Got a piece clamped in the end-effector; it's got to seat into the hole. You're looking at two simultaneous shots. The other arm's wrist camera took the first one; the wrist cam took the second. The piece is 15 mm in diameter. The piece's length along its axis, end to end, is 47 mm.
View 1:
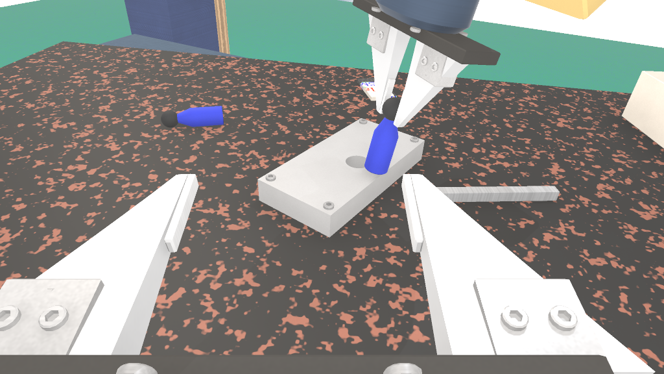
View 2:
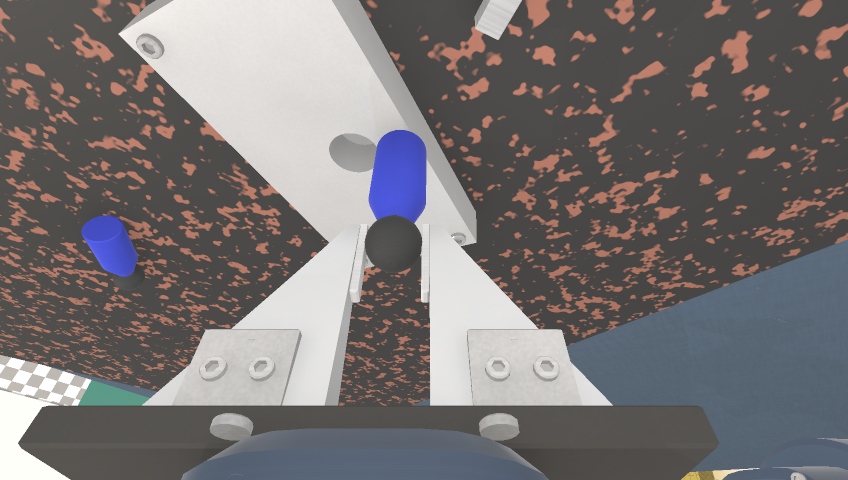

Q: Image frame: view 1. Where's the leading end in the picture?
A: x=375, y=168
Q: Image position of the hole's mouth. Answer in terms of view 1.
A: x=357, y=161
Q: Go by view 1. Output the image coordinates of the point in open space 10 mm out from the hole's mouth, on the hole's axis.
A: x=358, y=148
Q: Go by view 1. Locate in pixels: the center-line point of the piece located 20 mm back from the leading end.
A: x=384, y=140
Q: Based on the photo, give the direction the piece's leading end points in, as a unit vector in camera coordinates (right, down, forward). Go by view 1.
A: [-0.20, 0.82, 0.53]
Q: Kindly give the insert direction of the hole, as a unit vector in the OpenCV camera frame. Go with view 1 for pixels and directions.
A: [-0.04, 0.82, 0.57]
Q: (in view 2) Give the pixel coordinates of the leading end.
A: x=401, y=151
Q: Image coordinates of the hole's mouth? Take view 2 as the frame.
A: x=354, y=153
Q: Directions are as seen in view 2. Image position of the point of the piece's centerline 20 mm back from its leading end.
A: x=398, y=191
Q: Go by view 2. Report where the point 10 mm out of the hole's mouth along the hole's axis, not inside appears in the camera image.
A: x=349, y=175
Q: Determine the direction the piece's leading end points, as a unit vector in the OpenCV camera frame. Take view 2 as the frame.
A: [0.00, -0.68, 0.73]
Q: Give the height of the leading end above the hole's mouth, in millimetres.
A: 2.5
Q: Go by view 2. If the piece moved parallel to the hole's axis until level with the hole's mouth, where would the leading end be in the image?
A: x=402, y=145
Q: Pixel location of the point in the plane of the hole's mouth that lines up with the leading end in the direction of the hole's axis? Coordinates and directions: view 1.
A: x=375, y=171
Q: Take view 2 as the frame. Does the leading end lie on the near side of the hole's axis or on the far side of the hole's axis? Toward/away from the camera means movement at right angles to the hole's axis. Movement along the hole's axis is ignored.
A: Near side
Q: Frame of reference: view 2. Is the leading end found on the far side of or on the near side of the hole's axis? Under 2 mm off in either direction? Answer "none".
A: Near side
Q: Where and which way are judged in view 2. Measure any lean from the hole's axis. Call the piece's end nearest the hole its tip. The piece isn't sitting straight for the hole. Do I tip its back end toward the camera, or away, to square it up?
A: Away
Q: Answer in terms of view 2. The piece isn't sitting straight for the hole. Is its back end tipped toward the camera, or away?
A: Toward
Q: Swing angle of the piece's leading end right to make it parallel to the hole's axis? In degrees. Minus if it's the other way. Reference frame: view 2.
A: 1
